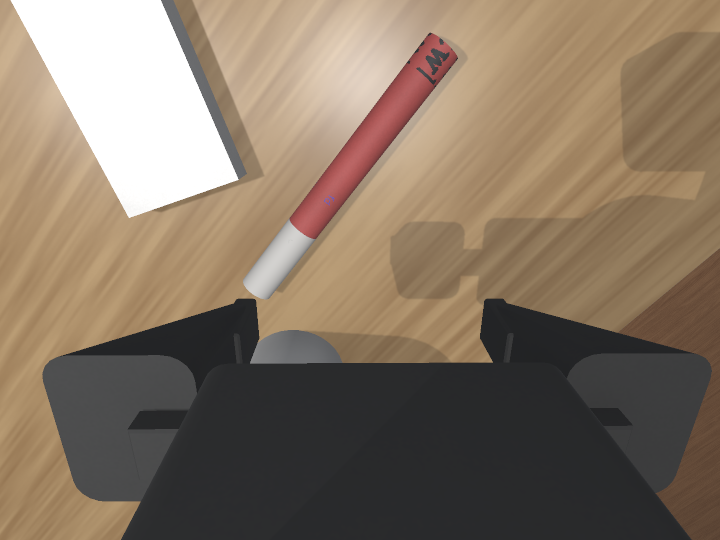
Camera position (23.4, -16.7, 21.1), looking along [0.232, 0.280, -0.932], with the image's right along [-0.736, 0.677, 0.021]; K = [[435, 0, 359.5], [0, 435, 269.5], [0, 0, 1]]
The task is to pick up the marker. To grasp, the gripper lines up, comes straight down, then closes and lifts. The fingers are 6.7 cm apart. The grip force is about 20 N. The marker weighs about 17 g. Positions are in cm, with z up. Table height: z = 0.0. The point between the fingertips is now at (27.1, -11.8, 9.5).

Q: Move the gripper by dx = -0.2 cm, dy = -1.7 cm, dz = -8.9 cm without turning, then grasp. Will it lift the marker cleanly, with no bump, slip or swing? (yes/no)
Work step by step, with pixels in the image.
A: Open fingertips: (271, 205) and (411, 206)
Their height above the table: 0.6 cm
Way in: clear.
The fingers overlap it by 1.0 cm from their tips.
Width at the pads: 2.7 cm
Once gripped, the pads press on it head-on.
Weight: about 17 g
Center of mass: (340, 179), 1.6 cm horizontally from the middle of where it's gripped
The pads can hold that.
Answer: yes
